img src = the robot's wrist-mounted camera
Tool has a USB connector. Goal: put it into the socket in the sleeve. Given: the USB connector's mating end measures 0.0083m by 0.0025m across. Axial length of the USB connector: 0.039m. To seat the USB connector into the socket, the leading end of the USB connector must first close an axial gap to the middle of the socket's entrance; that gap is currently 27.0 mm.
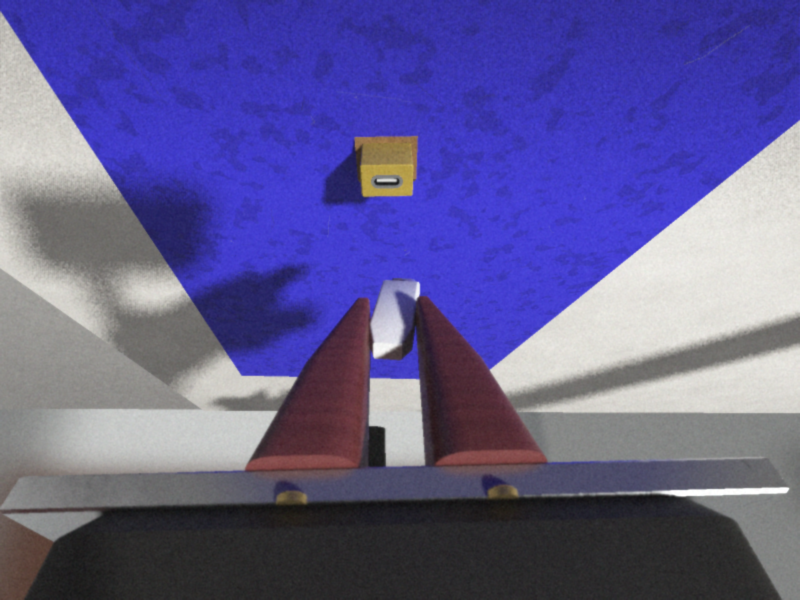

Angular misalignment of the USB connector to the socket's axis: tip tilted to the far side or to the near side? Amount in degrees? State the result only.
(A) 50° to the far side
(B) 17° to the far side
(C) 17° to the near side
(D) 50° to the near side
B
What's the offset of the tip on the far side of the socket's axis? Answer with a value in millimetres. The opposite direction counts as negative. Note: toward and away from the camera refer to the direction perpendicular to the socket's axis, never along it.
21.1
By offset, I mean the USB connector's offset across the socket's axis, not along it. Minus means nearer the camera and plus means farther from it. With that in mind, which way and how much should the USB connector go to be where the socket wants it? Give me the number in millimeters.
-21.1 mm
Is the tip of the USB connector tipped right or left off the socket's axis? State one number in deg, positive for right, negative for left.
7
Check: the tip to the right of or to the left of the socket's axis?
right
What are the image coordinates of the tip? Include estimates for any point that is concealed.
(403, 281)
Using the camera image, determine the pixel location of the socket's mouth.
(386, 181)
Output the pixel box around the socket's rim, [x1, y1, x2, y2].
[374, 177, 399, 185]
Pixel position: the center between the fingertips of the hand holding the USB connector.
(393, 311)
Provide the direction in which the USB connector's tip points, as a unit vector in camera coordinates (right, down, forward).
[0.11, -0.49, 0.87]
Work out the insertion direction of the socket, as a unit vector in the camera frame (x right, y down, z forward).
[-0.02, -0.72, 0.70]
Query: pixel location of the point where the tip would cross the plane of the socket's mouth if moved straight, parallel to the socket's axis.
(400, 232)
